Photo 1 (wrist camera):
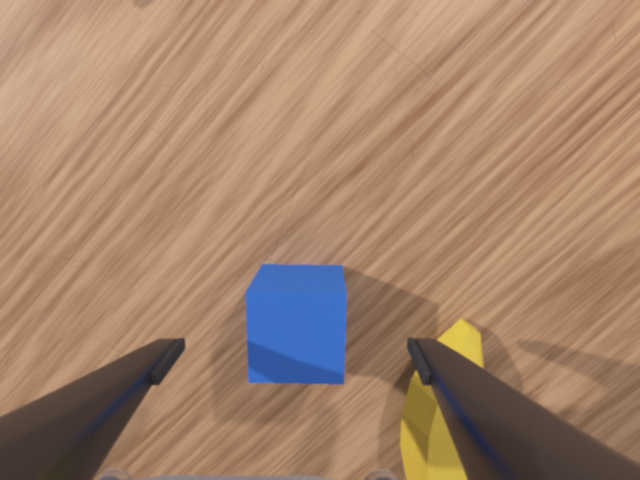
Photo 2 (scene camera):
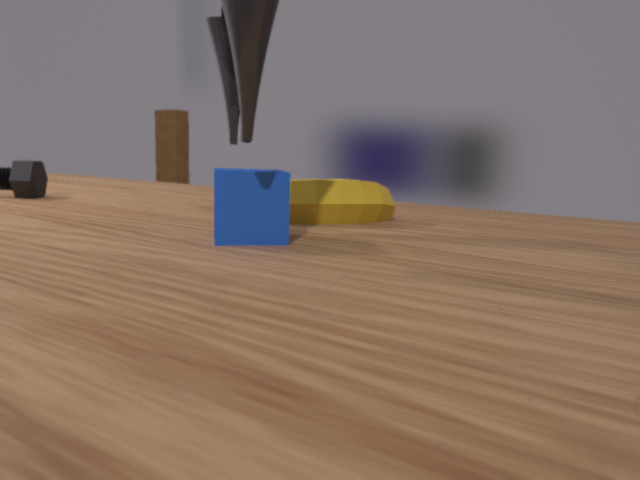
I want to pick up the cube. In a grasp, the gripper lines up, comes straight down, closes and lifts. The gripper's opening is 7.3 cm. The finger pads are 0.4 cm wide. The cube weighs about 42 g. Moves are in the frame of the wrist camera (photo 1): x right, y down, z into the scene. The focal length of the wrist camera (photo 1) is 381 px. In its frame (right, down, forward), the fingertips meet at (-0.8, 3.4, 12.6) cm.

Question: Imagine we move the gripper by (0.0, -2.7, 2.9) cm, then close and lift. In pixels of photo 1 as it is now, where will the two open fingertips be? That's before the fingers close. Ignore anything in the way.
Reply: (211, 257) and (391, 256)

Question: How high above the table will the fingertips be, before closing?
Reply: 1.5 cm

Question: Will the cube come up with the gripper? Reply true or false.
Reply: false

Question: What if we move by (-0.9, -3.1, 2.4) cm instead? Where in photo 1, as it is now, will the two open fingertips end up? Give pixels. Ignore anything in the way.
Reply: (183, 246) and (369, 245)
